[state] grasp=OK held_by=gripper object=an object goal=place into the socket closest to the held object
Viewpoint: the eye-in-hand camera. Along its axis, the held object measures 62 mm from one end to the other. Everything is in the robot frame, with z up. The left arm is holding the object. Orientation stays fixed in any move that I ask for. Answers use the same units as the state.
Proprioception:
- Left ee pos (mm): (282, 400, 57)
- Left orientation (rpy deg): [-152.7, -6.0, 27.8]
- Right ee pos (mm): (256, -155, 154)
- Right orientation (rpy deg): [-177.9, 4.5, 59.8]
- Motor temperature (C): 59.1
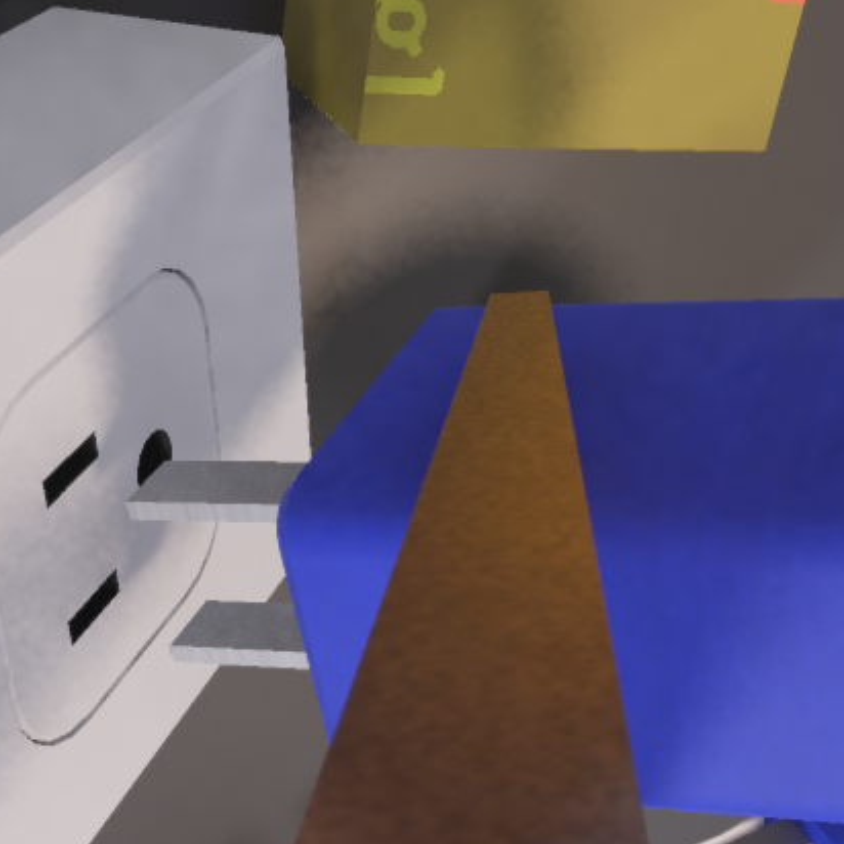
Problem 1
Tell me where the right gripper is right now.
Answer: (256, -155, 154)
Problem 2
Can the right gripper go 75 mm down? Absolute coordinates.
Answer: (256, -155, 79)
